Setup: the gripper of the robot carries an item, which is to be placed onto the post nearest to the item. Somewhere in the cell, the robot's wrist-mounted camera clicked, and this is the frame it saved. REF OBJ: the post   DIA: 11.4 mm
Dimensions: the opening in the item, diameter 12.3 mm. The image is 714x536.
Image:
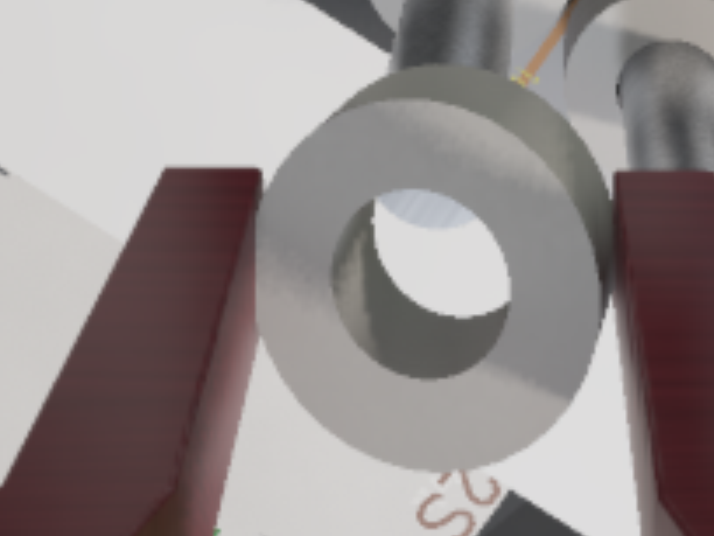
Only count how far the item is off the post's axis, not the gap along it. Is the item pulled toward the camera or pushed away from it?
pulled

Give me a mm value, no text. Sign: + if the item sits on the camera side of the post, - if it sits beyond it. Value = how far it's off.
2

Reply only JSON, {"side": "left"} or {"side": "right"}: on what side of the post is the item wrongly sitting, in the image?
{"side": "right"}

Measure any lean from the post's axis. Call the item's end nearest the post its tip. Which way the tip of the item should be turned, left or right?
It should be turned to the left.

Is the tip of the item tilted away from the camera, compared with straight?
Yes

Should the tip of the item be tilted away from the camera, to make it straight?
No
